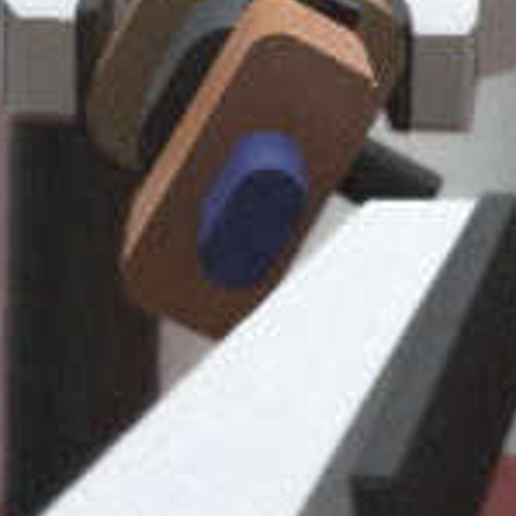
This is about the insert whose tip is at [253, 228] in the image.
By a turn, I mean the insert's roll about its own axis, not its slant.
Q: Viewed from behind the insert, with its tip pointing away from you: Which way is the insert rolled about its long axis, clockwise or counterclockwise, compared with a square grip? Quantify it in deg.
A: 28 deg counterclockwise
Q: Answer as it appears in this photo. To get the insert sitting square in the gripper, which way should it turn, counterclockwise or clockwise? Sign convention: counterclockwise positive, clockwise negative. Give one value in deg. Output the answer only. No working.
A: 28
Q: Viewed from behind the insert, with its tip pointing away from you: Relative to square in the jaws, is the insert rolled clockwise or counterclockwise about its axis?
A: counterclockwise
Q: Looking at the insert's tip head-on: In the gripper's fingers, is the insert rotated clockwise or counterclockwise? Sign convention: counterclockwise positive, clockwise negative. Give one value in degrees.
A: -28
